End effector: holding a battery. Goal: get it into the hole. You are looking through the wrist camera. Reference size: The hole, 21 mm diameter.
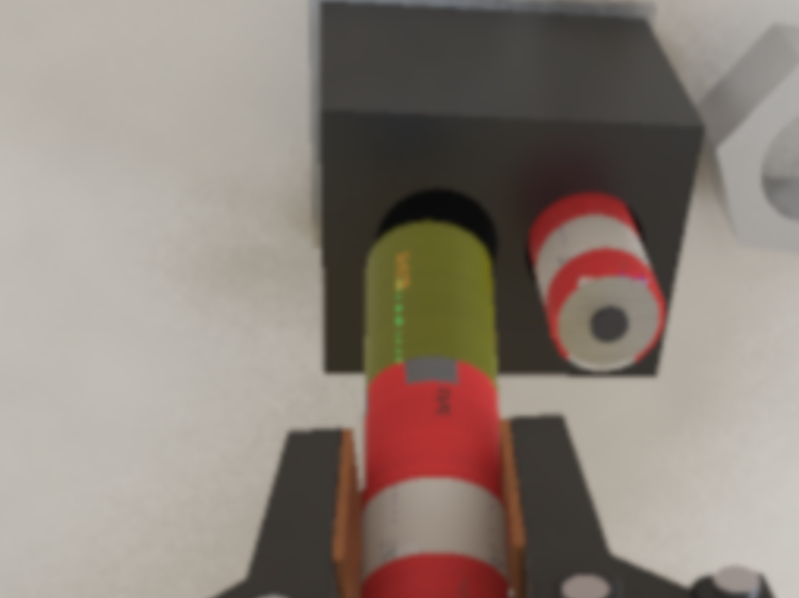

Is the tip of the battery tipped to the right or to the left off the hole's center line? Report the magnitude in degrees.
5° right

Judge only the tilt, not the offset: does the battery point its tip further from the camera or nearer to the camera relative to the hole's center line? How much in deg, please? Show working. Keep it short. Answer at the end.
If it were straight, the battery would be seen about 29° from end-on
It's seen about 42° from end-on
Its tail end leans 42 - 29 = 13° further from the camera, so its tip points nearer to the camera
So: 13° nearer

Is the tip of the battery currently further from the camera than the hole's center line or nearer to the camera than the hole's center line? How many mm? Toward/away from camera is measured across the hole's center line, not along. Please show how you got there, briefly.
Tip at (429, 269), hole at (437, 245)
Gap along the axis ≈ 27.4 mm
Pushed straight in, it lands at (418, 186)
Its miss has a component of 61.4 px nearer to the camera
Scale that way ≈ 5.56 px/mm
Offset = 61.4 / 5.56 = 11.0 mm
So: 11.0 mm nearer
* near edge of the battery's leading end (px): (420, 220)
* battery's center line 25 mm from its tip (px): (431, 395)
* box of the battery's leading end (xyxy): [367, 220, 490, 314]
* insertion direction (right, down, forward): [-0.12, -0.67, 0.73]
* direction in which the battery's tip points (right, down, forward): [-0.06, -0.83, 0.56]
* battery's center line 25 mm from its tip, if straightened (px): (441, 362)
